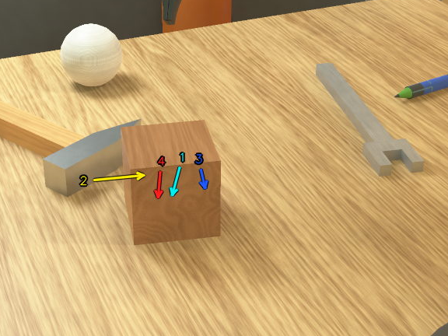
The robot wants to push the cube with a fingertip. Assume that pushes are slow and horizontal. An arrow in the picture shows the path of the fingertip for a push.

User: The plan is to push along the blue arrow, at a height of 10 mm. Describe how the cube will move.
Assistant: It slides, and turns clockwise by about 15° (seen from above).
